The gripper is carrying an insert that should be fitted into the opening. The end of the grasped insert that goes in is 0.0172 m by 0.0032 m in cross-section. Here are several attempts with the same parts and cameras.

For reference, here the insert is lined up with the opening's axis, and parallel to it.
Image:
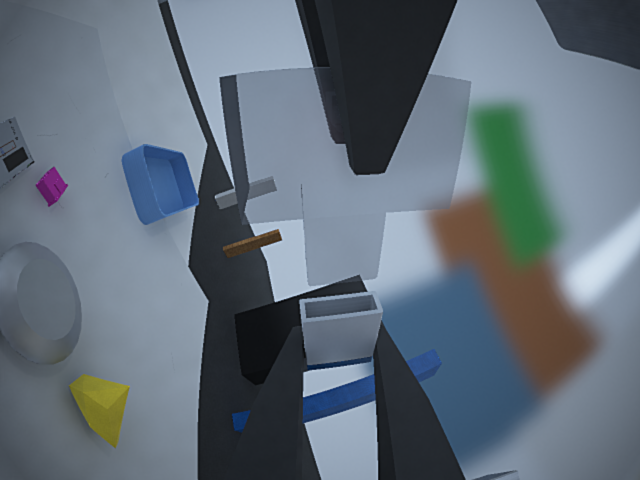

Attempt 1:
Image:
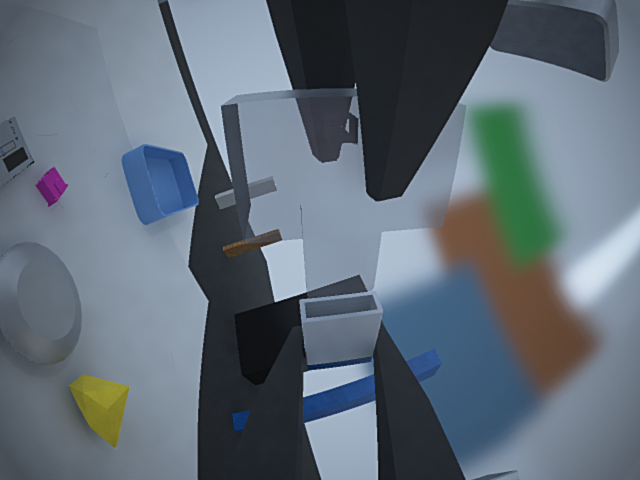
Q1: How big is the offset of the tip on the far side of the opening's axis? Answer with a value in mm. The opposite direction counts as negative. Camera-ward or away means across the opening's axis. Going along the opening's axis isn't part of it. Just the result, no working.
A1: 0.1

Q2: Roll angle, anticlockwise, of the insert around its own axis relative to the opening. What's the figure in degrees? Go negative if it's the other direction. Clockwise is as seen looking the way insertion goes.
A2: 0.0

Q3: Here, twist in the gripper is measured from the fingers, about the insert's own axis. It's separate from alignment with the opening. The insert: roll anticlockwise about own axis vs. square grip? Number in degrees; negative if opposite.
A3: -19.0

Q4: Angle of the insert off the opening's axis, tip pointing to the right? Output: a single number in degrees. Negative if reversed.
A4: -0.1
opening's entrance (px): (340, 306)
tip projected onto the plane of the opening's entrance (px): (339, 305)
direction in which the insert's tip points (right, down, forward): [0.01, 0.81, 0.59]

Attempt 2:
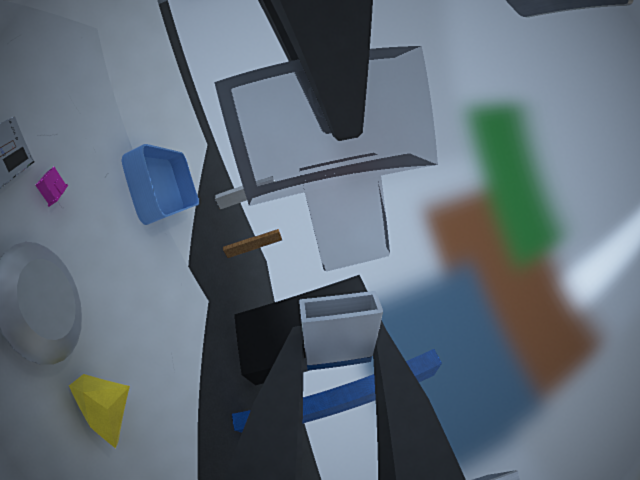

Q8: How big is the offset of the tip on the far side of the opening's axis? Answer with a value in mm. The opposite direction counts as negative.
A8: 4.2

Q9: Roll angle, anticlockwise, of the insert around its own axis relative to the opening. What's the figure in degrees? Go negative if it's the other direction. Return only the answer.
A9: 0.0

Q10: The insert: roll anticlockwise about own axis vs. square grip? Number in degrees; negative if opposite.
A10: 0.0

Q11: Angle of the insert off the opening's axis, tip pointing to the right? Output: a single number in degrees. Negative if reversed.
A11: 11.7
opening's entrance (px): (340, 306)
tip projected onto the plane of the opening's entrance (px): (353, 295)
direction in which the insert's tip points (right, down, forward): [0.20, 0.87, 0.45]

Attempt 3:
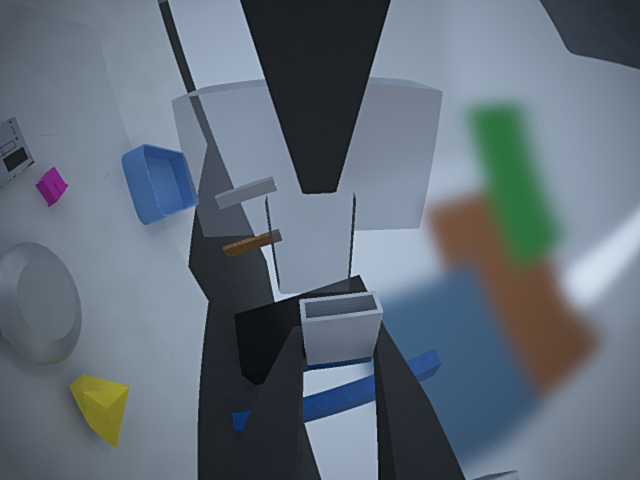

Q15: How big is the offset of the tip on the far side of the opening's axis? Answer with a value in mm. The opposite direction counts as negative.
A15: -1.5

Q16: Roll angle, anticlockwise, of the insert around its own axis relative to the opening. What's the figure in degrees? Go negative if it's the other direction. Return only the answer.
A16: -4.5

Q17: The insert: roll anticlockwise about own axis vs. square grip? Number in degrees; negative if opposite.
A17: 0.0

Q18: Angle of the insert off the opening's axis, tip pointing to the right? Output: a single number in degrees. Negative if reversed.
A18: -0.4
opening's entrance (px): (340, 306)
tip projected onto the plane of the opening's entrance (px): (315, 310)
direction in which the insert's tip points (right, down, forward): [0.01, 0.79, 0.61]

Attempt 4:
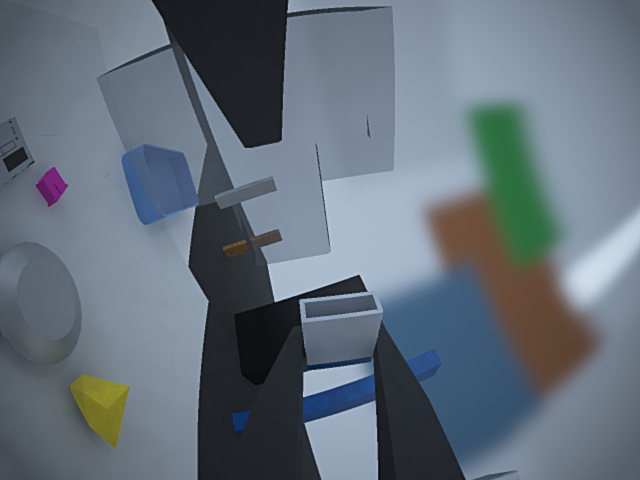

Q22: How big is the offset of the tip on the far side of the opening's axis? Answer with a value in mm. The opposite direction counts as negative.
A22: -0.4

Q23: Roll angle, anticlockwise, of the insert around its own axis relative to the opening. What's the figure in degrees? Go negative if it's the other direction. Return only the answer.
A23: 0.0

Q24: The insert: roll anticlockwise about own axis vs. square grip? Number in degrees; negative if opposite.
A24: 0.0

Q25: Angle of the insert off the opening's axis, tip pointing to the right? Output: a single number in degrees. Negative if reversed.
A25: 5.7
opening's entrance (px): (340, 306)
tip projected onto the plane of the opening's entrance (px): (298, 308)
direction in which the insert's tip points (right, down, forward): [0.11, 0.71, 0.70]

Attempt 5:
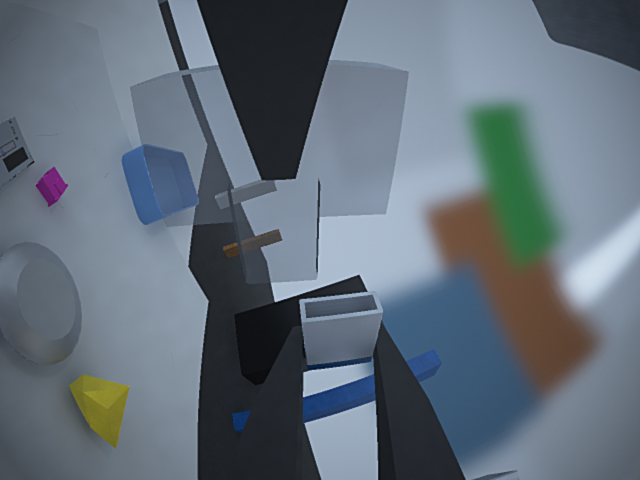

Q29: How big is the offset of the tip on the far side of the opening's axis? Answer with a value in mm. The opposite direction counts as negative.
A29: -0.1

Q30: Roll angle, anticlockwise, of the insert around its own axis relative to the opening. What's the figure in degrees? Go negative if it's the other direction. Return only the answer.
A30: 0.0

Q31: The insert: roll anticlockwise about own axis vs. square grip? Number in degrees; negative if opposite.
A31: 0.0

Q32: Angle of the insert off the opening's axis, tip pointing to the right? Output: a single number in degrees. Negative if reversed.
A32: -2.5
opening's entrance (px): (340, 306)
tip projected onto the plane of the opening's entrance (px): (286, 309)
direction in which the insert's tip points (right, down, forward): [-0.03, 0.77, 0.64]

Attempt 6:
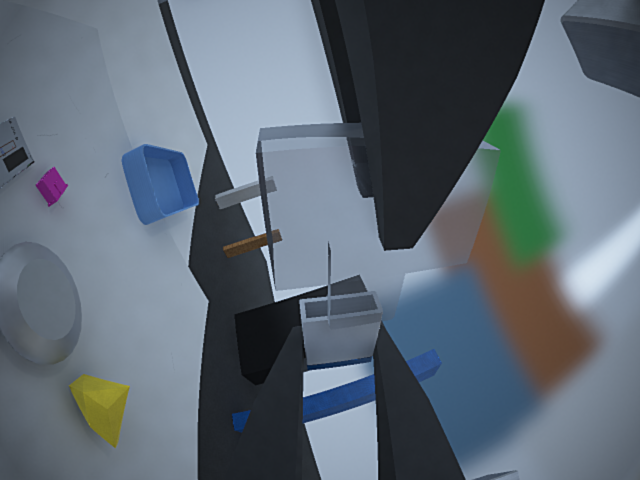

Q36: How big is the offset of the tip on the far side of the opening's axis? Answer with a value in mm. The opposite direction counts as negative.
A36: -4.5

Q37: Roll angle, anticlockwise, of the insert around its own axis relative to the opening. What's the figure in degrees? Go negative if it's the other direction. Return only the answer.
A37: 2.1

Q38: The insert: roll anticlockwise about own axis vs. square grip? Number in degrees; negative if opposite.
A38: 5.2

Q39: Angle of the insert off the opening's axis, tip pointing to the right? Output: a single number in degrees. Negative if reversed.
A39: -0.3
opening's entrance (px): (340, 306)
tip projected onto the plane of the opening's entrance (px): (360, 320)
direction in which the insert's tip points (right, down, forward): [0.01, 0.81, 0.59]

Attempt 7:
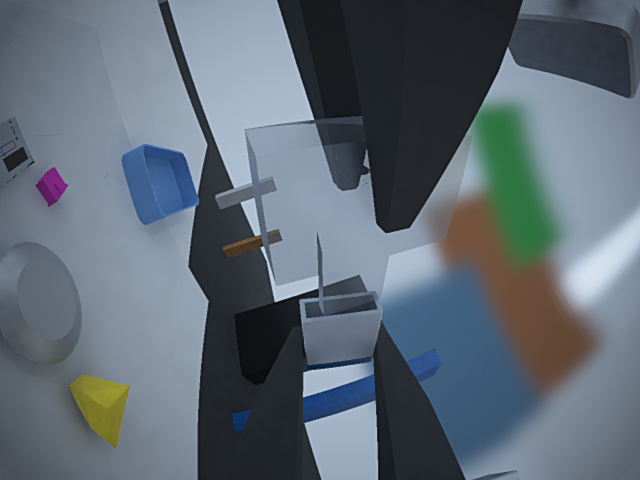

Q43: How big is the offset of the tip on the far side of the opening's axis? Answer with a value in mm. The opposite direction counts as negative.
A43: 1.0

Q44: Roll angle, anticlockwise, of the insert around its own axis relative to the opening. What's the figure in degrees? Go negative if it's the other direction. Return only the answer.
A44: 12.4

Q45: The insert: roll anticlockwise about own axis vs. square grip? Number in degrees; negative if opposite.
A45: 0.0

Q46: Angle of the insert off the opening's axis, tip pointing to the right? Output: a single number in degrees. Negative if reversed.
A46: -0.5
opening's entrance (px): (340, 306)
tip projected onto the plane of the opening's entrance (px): (350, 304)
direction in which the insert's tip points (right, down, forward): [0.01, 0.78, 0.62]
